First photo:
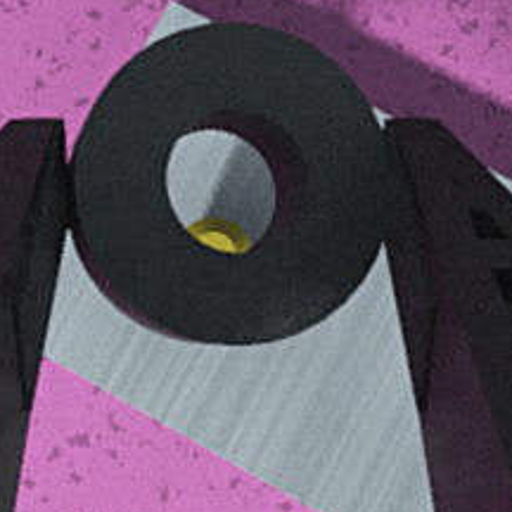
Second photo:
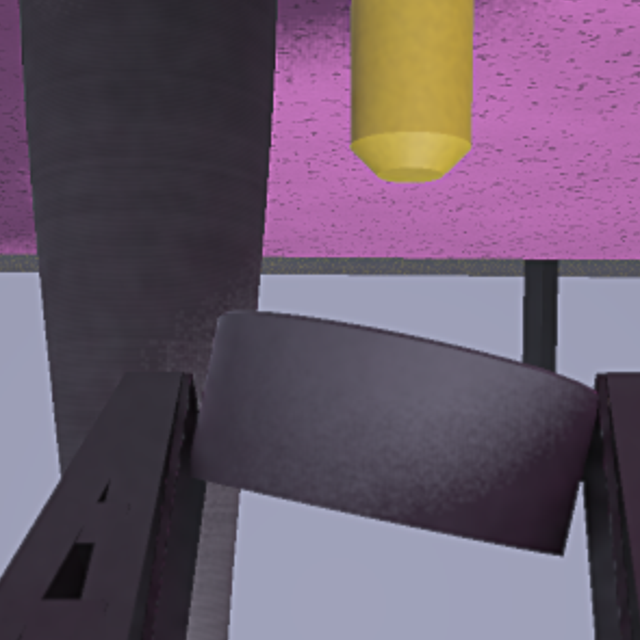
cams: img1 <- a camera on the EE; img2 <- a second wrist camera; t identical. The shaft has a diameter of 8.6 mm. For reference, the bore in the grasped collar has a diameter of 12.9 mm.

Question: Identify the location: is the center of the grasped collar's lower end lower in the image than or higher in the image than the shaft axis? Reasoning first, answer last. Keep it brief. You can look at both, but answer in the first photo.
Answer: Leading end at [211, 194], shaft at [213, 254]
Gap along the axis ≈ 12.3 mm
Pushed straight on, it lands at [212, 208]
Its miss has a component of 46.1 px up in the image
Scale that way ≈ 9.22 px/mm
Offset = 46.1 / 9.22 = 5.0 mm
=> higher
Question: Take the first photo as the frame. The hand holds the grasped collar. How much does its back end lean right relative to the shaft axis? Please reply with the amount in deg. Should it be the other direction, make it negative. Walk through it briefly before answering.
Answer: Leading end at [211, 194]
10 mm back along its center line: [233, 182]
If it were straight, that would be at [210, 181]
The difference has a component of 22.3 px right
At about 10.98 px/mm, that's 22.3 / 10.98 = 2.0 mm
Its back end leans asin(2.0 / 10) = 12° that way, so its leading end points left
=> +12
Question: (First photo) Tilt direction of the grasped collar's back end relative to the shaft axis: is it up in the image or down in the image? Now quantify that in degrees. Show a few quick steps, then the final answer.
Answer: Leading end at [211, 194]
10 mm back along its center line: [233, 182]
If it were straight, that would be at [210, 181]
The difference has a component of 0.6 px down in the image
At about 10.93 px/mm, that's 0.6 / 10.93 = 0.1 mm
Its back end leans asin(0.1 / 10) = 1° that way, so its leading end points up in the image
=> down, 1°
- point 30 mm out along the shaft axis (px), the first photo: [210, 229]
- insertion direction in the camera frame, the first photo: [0.00, 0.21, 0.98]
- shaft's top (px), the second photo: [410, 175]
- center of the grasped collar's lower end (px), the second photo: [409, 357]
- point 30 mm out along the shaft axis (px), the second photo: [405, 596]
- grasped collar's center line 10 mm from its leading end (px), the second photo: [381, 486]
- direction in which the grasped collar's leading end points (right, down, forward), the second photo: [0.21, -0.97, -0.09]
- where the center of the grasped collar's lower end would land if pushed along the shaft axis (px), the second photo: [411, 190]
